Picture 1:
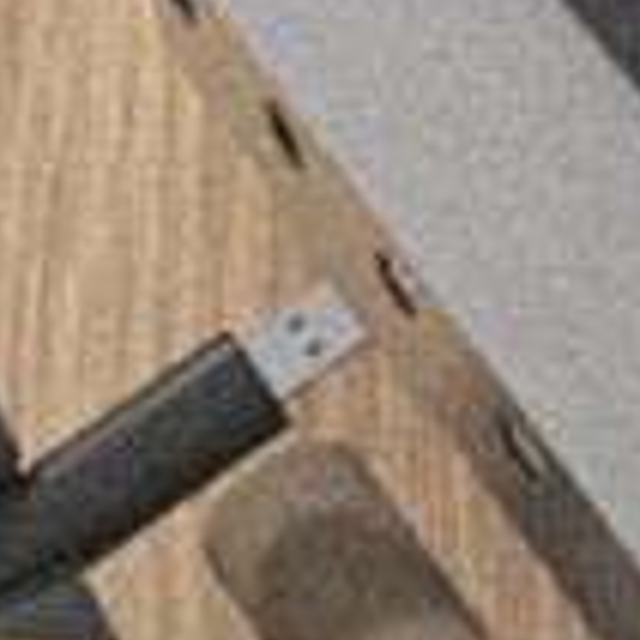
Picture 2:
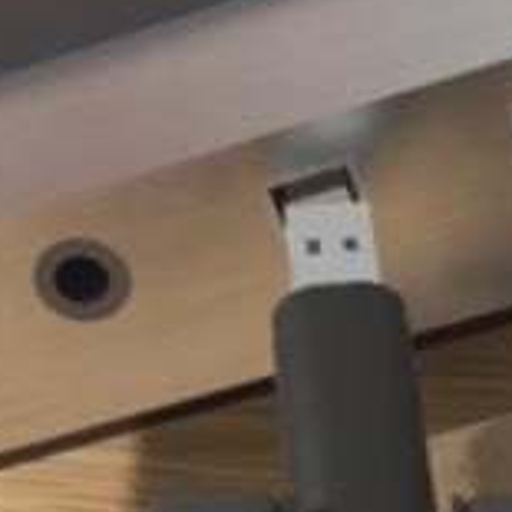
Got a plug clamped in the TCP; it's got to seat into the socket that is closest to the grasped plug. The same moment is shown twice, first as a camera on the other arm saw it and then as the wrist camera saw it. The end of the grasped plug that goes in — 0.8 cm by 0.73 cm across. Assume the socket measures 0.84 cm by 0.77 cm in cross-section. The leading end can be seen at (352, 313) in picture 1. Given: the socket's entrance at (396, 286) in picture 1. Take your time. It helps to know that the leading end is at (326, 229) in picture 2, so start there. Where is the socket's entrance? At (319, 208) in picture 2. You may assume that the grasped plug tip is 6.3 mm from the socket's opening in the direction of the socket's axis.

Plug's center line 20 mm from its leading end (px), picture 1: (201, 418)
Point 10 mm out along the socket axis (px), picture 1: (318, 326)
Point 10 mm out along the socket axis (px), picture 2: (319, 261)
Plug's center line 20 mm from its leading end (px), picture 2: (346, 387)
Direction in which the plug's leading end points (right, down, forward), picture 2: [-0.11, -0.83, 0.54]
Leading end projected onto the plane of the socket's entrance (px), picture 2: (326, 196)
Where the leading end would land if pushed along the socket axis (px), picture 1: (401, 288)
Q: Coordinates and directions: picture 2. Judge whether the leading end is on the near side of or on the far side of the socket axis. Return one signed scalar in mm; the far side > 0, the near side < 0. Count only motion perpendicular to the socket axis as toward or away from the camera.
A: -1.4
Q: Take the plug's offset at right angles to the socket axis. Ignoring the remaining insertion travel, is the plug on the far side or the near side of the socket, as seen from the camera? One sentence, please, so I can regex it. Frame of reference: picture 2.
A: It is on the near side.
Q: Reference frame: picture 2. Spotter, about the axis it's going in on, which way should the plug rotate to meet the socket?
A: Counterclockwise
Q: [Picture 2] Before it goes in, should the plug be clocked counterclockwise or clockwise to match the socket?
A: counterclockwise
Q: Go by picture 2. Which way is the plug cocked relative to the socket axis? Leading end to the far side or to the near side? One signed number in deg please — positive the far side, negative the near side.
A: -15
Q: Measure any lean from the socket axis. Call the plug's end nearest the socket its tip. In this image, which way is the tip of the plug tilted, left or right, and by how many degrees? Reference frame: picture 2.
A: Left, 5 degrees
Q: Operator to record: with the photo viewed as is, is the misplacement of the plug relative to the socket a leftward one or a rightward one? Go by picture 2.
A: Rightward
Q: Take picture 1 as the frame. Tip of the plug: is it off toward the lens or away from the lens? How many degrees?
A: Toward the lens, 13°
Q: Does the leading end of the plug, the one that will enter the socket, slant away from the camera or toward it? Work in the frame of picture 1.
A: toward
